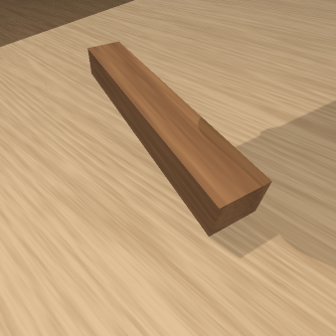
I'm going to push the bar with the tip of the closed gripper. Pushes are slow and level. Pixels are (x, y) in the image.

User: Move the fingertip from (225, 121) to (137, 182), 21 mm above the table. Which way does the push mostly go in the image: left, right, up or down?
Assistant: left

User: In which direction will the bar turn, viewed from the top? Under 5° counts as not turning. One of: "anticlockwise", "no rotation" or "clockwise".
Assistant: clockwise
